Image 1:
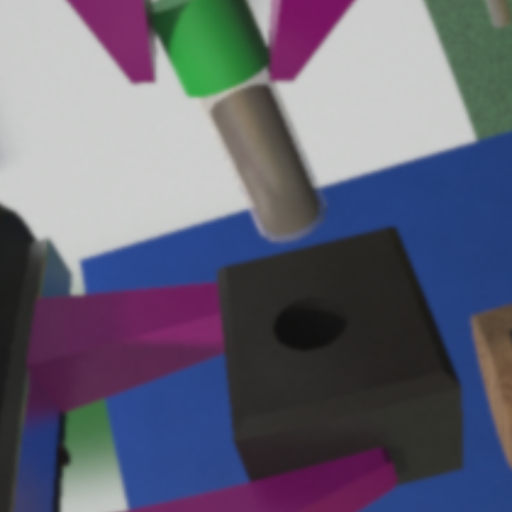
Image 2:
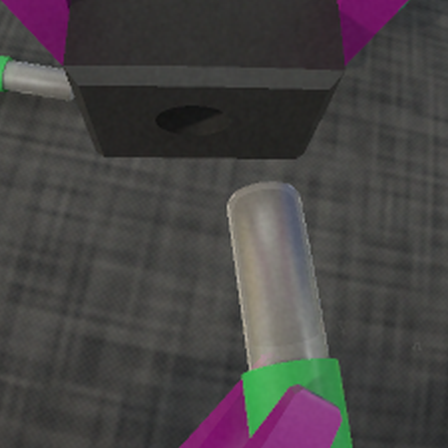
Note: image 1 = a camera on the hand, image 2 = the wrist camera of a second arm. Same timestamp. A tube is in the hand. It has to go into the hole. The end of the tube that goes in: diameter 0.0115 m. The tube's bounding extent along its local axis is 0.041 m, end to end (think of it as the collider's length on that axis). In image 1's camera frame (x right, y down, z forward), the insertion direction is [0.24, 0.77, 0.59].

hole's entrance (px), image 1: (310, 322)
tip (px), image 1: (295, 222)
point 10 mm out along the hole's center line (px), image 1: (299, 276)
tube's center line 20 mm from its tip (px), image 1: (247, 115)
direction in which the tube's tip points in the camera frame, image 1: [0.40, 0.78, 0.48]
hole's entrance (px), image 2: (193, 121)
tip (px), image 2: (262, 196)
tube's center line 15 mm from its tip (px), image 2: (277, 288)
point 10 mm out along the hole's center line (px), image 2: (192, 181)
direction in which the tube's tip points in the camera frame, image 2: [-0.11, -0.89, 0.45]
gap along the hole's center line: 12.0 mm
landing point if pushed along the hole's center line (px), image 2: (260, 126)
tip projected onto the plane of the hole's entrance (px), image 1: (308, 277)
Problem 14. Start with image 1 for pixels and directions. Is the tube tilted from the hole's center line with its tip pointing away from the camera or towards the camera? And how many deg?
6 degrees towards
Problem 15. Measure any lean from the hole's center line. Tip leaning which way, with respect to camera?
Toward the camera.
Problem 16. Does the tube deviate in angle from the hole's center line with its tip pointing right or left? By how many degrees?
9 degrees right
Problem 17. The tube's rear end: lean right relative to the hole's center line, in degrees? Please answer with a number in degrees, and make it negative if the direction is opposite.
-9
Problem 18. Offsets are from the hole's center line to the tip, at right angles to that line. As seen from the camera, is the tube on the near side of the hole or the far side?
far
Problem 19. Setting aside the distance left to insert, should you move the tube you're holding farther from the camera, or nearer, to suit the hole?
Nearer
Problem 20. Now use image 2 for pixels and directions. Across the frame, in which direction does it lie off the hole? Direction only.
right
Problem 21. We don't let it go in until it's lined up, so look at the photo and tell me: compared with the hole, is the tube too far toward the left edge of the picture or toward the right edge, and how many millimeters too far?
Toward the right edge, 10.9 mm
